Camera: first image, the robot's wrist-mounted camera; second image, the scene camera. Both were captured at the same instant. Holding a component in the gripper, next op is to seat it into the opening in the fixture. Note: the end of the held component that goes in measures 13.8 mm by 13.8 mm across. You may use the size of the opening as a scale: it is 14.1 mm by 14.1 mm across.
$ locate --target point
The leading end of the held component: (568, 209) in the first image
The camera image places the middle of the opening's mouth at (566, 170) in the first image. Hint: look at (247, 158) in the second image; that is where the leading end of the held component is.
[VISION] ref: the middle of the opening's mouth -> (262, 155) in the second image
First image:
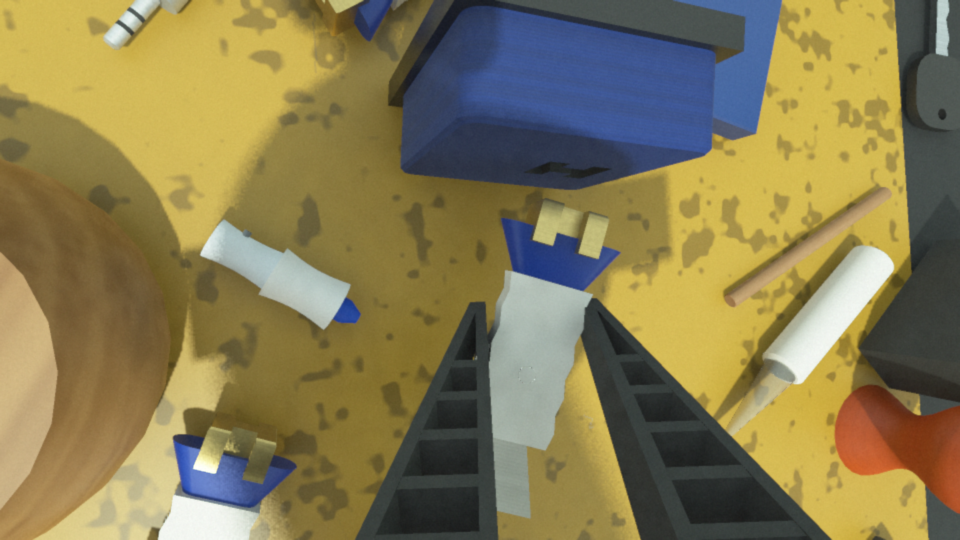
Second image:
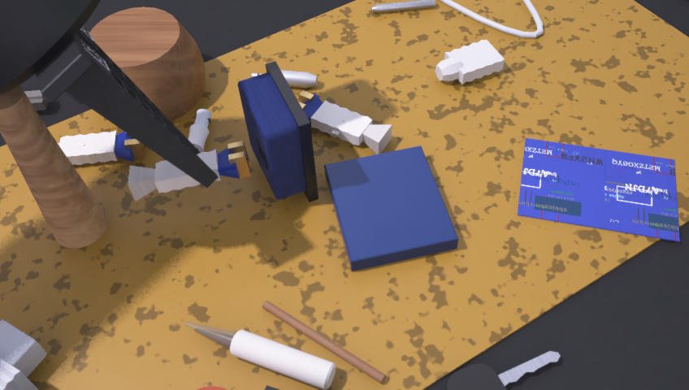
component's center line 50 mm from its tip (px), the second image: (154, 178)
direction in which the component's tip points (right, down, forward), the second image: [0.98, -0.22, 0.03]
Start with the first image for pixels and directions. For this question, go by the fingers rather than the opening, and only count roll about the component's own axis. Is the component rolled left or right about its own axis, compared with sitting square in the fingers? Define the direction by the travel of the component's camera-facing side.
right
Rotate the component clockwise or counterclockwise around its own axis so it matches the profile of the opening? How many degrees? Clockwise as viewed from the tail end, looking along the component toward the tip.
clockwise, 11°
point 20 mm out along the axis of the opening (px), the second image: (227, 167)
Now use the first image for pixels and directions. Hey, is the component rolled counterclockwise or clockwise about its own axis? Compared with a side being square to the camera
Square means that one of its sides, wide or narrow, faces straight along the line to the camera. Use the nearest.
clockwise
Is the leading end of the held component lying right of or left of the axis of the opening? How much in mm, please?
right, 0.8 mm
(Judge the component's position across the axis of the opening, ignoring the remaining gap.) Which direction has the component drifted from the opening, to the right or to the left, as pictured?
It has drifted to the right.
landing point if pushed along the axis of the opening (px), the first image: (570, 169)
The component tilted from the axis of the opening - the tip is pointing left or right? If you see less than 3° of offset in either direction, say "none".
right
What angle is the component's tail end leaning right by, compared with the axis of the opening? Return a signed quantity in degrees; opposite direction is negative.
-13
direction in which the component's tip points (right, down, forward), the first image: [0.27, -0.96, 0.01]
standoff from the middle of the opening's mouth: 8.4 mm
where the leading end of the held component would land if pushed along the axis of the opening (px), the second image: (262, 153)
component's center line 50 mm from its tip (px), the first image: (503, 441)
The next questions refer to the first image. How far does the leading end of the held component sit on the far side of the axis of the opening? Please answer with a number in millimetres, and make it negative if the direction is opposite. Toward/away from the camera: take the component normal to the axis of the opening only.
-1.4
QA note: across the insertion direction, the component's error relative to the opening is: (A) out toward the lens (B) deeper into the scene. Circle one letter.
A
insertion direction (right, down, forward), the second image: [0.92, -0.33, 0.22]
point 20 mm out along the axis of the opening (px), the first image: (562, 265)
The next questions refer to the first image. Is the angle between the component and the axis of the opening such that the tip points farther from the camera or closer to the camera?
farther
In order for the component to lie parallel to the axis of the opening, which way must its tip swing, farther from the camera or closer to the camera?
closer
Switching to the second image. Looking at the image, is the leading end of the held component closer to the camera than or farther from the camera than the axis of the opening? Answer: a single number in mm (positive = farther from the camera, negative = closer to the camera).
-1.3
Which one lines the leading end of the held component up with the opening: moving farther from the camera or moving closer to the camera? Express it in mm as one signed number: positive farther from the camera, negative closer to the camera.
1.3
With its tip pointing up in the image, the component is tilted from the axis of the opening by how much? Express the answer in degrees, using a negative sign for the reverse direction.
-7
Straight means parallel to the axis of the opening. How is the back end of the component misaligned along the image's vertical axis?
Tilted up
